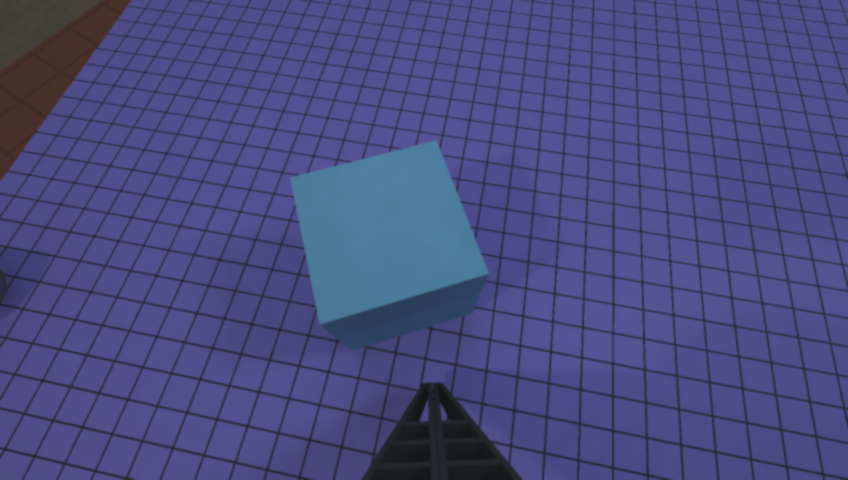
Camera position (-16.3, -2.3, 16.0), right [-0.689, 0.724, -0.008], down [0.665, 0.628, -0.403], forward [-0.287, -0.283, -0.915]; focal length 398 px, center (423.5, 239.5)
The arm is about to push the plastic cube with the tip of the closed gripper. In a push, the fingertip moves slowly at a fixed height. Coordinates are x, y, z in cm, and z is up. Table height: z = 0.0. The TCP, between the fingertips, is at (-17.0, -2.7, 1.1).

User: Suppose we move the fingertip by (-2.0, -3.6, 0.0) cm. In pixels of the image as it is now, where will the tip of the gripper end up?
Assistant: (400, 282)

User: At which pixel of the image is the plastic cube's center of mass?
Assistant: (390, 253)

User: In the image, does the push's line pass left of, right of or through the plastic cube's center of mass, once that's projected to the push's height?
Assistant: Through it

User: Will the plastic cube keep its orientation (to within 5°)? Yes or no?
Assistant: Yes
